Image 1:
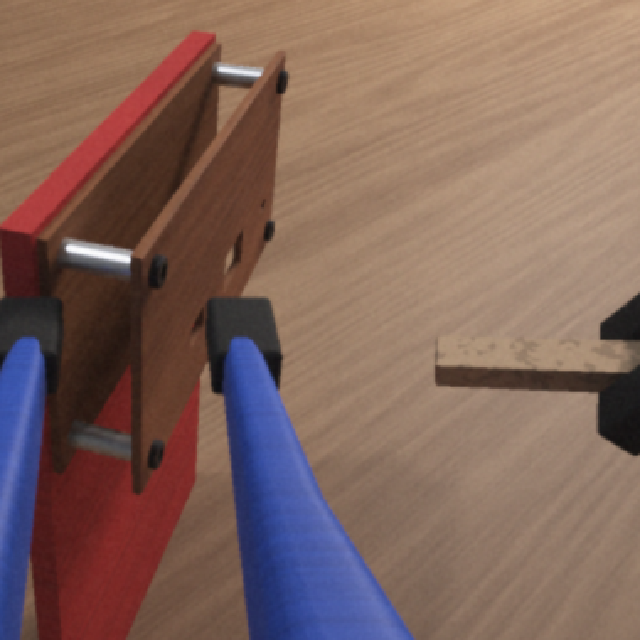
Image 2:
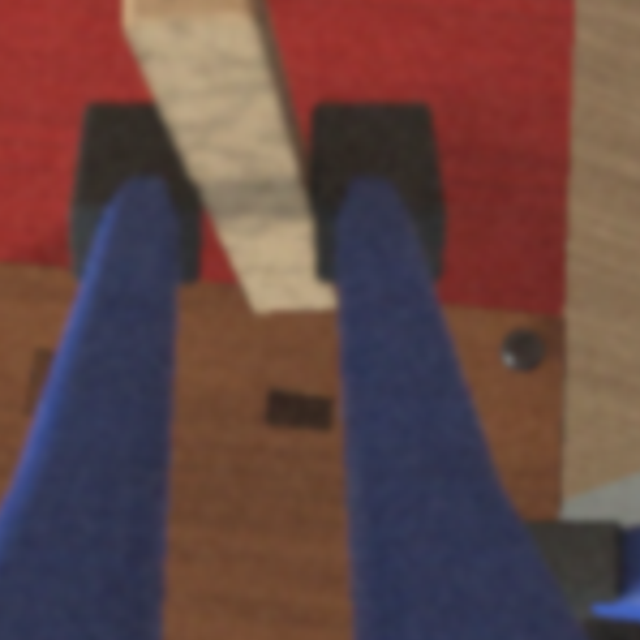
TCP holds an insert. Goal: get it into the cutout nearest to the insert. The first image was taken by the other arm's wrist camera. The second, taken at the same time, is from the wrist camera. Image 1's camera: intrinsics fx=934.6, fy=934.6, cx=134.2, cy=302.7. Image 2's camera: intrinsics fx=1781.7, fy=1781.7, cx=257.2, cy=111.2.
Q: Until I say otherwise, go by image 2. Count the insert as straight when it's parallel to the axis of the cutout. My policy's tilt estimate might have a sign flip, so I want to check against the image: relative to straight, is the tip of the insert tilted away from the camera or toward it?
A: The tip is tilted away from the camera.
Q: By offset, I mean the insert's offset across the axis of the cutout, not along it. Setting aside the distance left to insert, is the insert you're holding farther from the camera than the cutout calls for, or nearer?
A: Nearer
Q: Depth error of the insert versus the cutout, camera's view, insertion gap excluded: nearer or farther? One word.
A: nearer
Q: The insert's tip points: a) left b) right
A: b
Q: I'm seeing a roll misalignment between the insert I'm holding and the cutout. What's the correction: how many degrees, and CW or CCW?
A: 7° CW
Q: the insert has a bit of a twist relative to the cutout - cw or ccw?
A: ccw
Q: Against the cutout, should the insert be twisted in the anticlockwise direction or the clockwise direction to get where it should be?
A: clockwise
